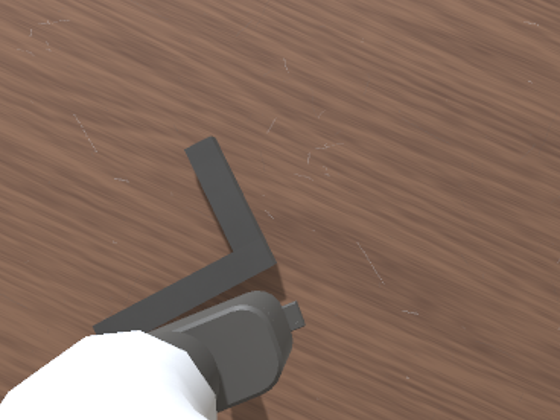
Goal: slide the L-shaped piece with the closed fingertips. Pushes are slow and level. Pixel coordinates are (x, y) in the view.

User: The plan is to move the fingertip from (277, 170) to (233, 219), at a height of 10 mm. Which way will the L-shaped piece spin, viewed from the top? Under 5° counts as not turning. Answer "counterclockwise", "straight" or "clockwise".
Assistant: straight
